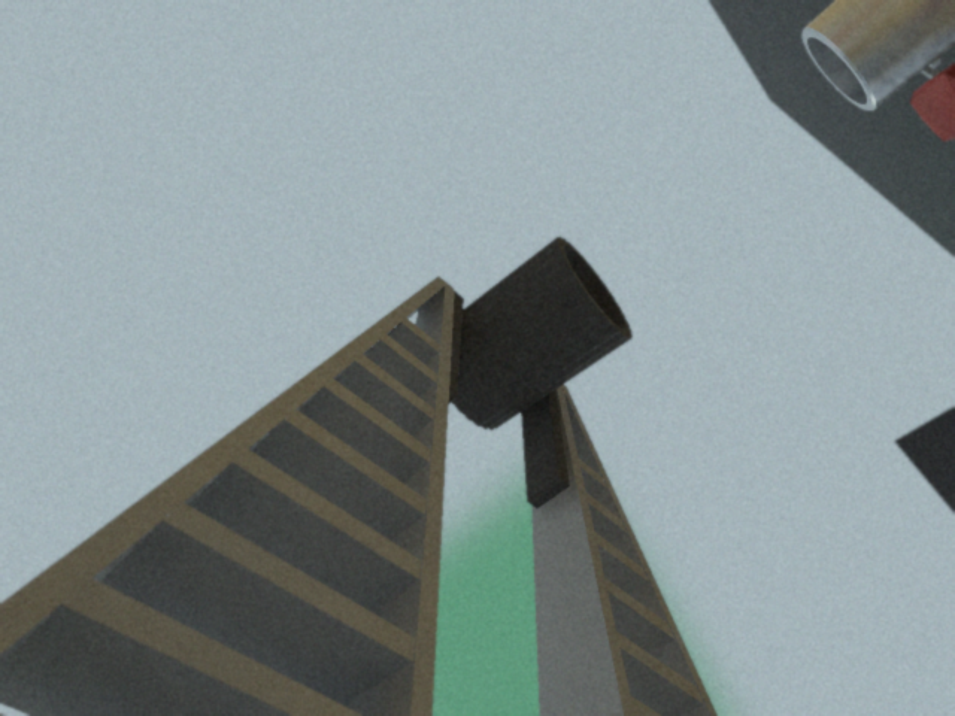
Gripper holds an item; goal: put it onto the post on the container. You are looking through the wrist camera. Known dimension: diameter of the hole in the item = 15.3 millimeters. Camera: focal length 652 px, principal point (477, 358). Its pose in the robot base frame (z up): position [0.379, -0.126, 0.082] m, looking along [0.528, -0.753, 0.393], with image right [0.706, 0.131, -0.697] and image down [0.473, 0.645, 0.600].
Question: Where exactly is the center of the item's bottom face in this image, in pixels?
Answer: (595, 286)
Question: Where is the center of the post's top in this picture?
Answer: (836, 71)
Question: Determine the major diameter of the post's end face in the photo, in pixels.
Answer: 107
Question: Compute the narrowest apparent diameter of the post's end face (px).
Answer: 27
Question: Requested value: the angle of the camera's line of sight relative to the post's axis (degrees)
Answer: 78.0
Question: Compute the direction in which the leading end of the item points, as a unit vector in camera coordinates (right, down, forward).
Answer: [0.75, -0.55, -0.36]
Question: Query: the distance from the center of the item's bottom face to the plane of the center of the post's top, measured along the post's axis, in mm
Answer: 41.0
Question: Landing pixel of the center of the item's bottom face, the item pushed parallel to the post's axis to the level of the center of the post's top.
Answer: (848, 75)
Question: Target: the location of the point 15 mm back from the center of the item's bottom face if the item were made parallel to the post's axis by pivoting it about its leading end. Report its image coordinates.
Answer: (522, 347)
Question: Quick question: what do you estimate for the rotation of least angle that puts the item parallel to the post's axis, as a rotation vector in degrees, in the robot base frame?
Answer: [-1, 5, 0]
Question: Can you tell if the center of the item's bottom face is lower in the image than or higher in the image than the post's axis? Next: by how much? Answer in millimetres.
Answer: 1.4 mm lower
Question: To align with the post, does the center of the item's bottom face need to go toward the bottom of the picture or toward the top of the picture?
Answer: Up
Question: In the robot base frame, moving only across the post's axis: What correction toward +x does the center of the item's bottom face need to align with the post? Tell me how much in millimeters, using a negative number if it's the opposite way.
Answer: 0.6
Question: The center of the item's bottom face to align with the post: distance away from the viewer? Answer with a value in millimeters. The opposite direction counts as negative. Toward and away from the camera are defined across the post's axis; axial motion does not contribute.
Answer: 2.9
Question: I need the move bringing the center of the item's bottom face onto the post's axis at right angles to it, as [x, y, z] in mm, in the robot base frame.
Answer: [0.6, -3.1, 0.0]
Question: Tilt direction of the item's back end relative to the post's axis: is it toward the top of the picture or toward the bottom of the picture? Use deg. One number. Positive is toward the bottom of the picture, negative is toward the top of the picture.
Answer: -4.4
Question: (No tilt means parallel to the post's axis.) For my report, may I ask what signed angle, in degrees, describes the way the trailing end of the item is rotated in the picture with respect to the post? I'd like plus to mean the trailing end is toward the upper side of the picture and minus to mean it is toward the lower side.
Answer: +4.4°
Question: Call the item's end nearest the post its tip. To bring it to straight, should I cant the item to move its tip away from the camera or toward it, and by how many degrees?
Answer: Tip toward the camera, 2.1°
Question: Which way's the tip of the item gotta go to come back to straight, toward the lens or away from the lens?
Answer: Toward
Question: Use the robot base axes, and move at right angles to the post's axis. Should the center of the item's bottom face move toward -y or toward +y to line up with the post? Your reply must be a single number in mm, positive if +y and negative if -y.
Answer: -3.1
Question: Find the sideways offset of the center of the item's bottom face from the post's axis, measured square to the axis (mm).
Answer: 3.2
